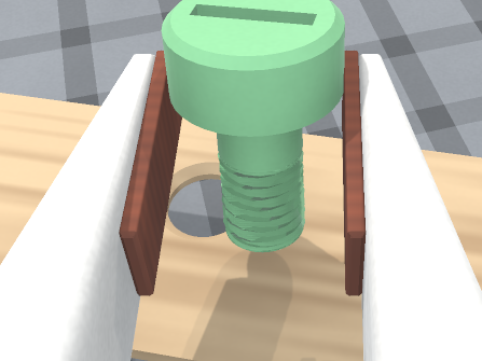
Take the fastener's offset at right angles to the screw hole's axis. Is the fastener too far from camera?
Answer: No
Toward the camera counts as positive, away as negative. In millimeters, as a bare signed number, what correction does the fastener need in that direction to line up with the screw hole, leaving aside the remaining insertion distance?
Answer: -10.7
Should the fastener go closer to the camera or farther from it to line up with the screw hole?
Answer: Farther
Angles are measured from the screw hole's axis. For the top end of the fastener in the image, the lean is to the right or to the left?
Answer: right
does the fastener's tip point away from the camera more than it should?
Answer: no
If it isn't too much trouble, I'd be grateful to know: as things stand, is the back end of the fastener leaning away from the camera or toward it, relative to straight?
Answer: Away
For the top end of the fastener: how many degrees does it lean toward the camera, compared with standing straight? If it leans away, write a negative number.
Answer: -12°
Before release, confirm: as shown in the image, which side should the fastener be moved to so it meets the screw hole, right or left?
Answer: Left
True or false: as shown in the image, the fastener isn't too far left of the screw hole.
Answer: True
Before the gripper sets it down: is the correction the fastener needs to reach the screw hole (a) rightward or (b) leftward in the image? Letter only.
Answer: b
